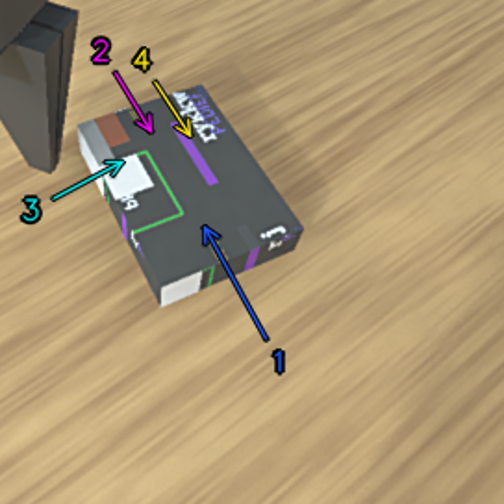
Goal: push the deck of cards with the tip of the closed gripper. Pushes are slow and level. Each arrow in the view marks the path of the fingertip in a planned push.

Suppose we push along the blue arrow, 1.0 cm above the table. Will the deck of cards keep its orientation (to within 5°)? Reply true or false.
true
